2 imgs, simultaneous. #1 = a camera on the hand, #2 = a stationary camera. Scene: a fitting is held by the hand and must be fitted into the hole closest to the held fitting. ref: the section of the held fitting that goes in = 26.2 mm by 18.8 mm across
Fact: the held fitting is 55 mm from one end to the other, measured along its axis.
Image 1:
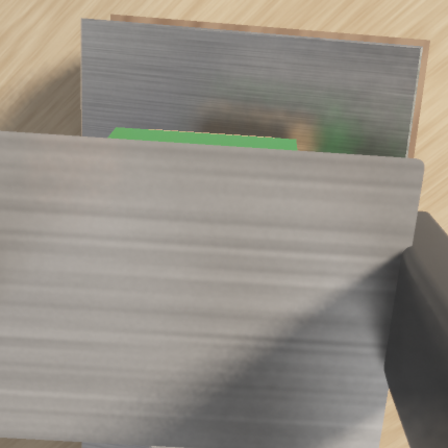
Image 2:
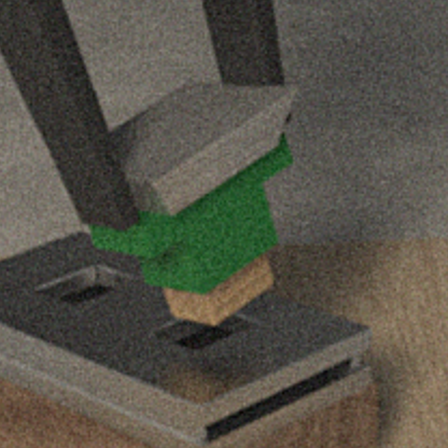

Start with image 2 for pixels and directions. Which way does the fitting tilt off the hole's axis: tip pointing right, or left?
right
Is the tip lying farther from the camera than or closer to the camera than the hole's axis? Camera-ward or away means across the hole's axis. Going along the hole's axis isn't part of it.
closer
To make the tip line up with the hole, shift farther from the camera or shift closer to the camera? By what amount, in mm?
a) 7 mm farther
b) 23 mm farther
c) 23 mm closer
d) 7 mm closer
a
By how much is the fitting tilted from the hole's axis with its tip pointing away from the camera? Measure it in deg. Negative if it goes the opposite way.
3
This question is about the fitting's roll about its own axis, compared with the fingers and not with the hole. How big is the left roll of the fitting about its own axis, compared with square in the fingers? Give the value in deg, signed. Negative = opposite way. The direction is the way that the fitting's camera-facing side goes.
0
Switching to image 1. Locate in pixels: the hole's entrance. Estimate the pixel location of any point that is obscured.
(218, 211)
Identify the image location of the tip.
(209, 177)
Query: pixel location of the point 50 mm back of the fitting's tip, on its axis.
(180, 291)
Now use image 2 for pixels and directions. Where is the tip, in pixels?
(223, 300)
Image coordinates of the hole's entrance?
(203, 327)
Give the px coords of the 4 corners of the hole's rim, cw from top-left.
(148, 332), (212, 305), (259, 322), (194, 350)
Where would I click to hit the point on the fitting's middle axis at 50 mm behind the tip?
(177, 145)
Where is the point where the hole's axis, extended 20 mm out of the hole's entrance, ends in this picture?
(201, 265)
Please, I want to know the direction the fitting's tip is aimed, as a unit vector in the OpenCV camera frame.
[0.31, 0.83, 0.47]
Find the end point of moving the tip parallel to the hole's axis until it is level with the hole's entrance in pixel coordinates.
(224, 336)
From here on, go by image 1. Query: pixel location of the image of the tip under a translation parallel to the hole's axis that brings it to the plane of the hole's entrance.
(224, 168)
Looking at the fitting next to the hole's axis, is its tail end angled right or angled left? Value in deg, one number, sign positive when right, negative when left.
11
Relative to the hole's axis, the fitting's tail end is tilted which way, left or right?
right
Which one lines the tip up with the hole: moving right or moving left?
left
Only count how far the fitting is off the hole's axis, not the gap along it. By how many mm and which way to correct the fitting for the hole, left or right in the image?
2 mm left
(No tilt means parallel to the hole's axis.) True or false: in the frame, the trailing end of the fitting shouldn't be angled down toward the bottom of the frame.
True
